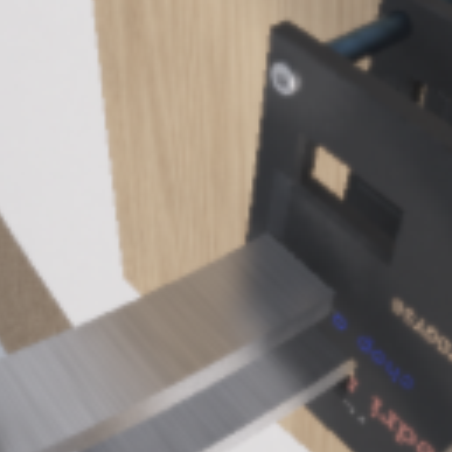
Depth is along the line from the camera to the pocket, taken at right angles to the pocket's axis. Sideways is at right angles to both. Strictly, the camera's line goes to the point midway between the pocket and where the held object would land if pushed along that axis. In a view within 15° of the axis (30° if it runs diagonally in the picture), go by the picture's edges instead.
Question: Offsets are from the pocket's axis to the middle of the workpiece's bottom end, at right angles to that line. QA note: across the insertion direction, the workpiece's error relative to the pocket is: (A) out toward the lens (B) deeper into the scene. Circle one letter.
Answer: B
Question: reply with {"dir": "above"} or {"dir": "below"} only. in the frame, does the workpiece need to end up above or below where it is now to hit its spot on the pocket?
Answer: {"dir": "above"}
